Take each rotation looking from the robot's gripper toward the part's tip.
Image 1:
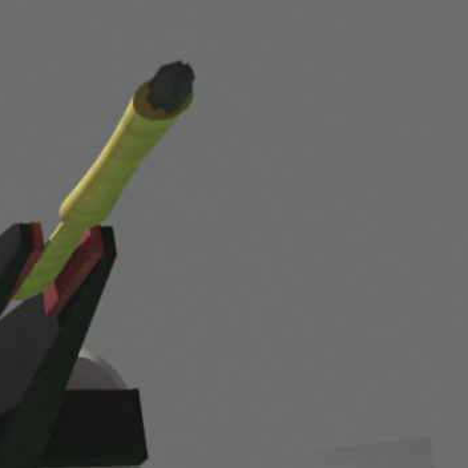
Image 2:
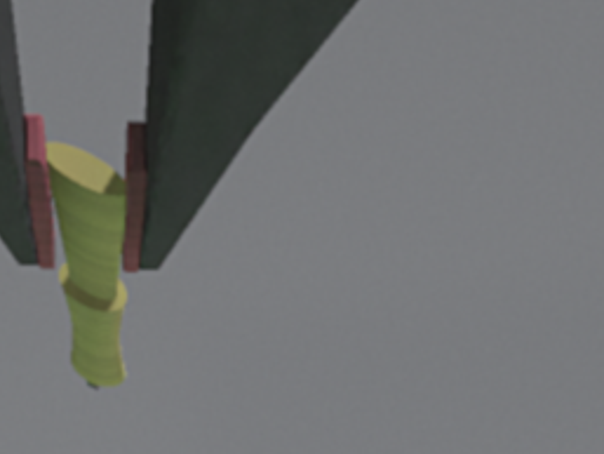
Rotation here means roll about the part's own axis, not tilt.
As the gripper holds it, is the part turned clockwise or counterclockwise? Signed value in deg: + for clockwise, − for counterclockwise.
27

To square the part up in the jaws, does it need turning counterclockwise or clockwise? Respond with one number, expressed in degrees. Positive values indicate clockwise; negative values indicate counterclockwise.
-27
